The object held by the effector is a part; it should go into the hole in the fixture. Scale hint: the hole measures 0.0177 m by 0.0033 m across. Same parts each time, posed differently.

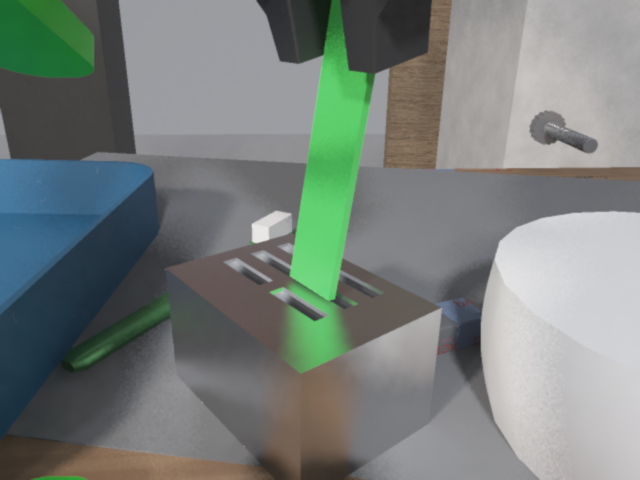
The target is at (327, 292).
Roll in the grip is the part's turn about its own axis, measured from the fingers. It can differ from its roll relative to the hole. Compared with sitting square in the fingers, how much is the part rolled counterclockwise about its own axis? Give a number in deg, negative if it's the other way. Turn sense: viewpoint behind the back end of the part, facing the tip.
0
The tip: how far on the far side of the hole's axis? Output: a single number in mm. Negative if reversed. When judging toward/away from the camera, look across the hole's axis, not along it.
1.6
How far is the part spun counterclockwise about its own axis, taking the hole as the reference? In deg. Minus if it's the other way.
0
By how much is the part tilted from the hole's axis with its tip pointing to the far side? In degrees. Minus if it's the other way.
-4
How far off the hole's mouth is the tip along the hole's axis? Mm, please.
0.5 mm

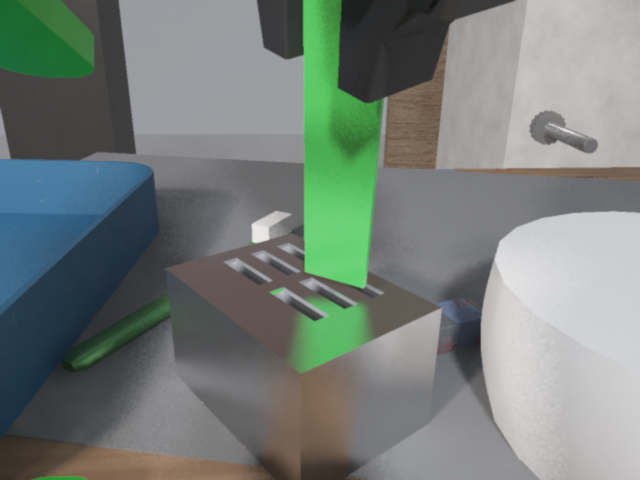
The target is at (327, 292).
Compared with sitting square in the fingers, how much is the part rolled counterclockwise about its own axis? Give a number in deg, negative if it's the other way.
30
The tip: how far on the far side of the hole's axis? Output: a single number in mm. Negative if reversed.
1.7
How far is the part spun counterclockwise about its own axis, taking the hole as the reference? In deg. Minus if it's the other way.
30
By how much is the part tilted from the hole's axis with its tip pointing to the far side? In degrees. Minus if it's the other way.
18
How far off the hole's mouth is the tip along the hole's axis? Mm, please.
3.6 mm

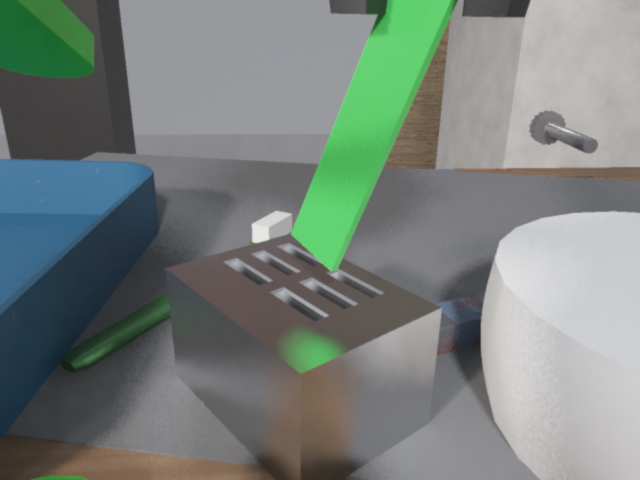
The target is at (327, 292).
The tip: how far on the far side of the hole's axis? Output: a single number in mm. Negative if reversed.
-2.6
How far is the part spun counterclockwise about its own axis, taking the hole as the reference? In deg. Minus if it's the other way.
2
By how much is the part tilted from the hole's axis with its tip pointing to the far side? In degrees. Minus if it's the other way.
4
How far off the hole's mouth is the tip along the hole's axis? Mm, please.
12.7 mm

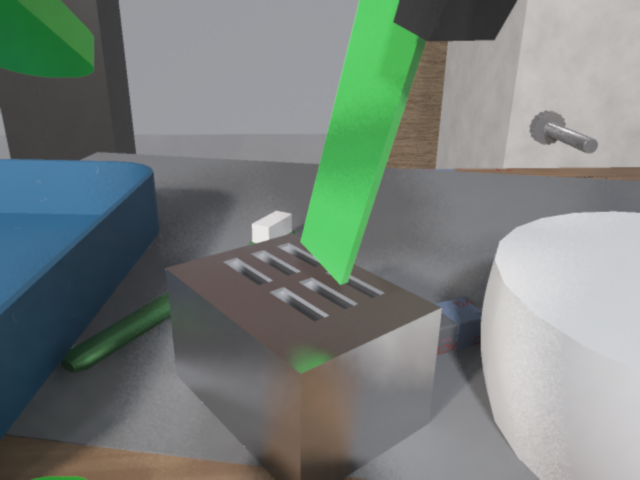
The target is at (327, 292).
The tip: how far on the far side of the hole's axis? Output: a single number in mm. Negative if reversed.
-10.9
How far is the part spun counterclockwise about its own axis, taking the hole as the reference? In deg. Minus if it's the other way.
-2
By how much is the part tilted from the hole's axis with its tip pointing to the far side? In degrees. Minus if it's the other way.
14
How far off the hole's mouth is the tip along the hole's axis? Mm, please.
13.9 mm

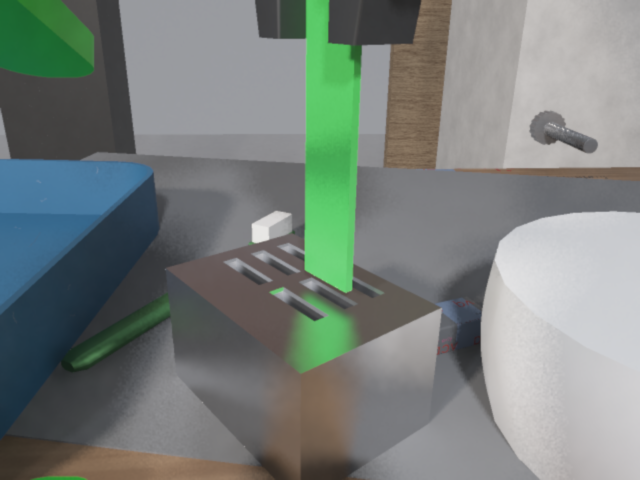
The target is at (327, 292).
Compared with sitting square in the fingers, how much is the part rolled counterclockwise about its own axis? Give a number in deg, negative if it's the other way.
0
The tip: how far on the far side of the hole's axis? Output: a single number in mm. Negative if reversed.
0.0
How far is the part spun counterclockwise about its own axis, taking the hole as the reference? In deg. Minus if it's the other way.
0
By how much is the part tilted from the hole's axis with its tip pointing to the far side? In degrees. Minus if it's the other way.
0
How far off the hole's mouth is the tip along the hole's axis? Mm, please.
3.7 mm

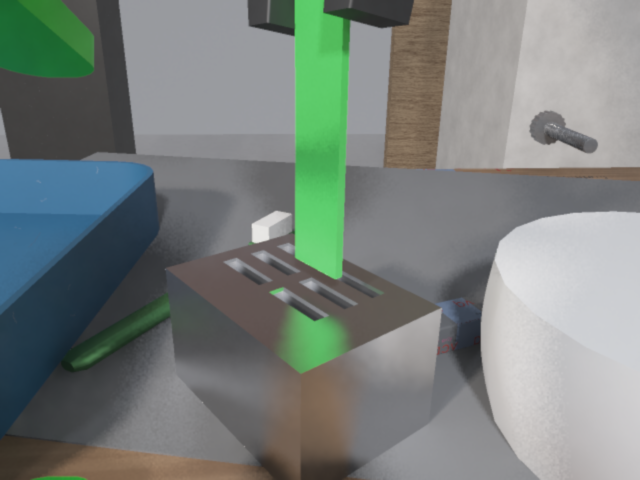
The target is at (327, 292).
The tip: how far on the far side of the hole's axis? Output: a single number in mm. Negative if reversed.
1.5
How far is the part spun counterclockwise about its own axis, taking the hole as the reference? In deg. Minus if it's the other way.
0
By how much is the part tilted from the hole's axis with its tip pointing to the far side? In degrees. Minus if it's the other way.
0
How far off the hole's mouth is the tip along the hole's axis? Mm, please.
6.5 mm

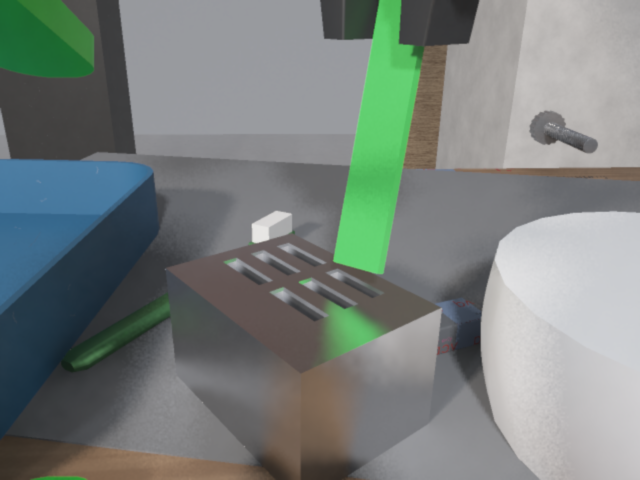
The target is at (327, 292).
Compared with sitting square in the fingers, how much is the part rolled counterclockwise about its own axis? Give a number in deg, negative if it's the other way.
-2
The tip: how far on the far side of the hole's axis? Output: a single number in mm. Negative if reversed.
1.9
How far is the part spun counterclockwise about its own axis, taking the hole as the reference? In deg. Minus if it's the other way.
0
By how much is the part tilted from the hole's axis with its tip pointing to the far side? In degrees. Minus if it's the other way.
-20
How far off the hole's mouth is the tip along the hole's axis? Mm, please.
6.7 mm

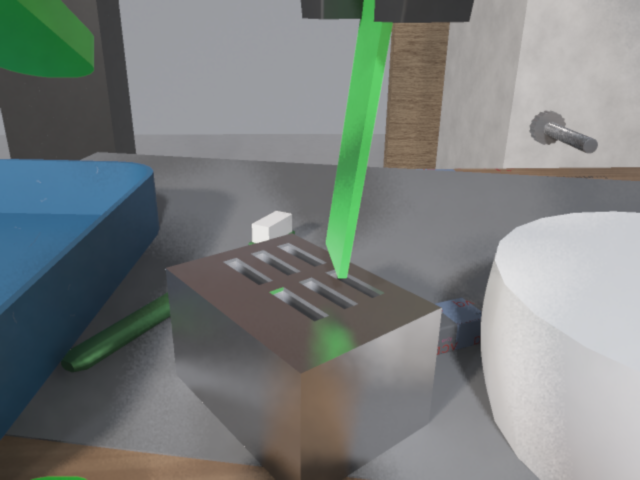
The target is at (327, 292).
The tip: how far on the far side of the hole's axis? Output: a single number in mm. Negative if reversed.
0.8
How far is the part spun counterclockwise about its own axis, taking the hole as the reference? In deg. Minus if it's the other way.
-28
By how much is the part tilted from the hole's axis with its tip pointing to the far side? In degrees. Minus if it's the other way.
8
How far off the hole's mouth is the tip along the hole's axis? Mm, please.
9.0 mm
